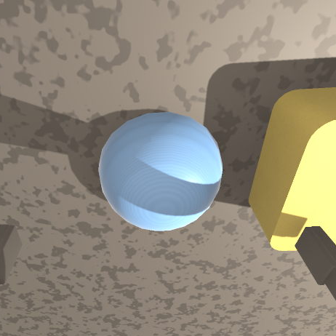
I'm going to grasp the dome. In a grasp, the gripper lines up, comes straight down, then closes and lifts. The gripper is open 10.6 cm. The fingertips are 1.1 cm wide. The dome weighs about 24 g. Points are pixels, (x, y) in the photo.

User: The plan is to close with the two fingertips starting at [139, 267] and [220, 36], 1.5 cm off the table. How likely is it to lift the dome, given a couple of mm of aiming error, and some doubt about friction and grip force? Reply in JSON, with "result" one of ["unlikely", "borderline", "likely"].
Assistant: {"result": "borderline"}
